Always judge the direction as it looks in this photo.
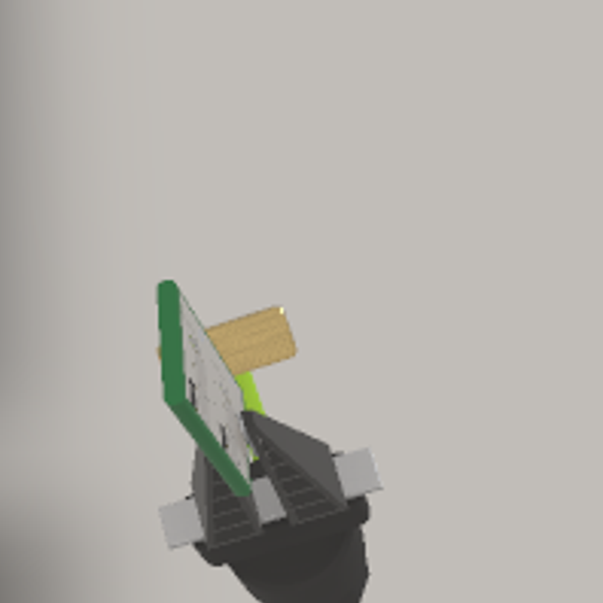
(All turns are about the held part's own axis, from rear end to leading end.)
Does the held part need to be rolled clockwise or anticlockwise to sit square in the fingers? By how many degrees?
Anticlockwise, 11 degrees
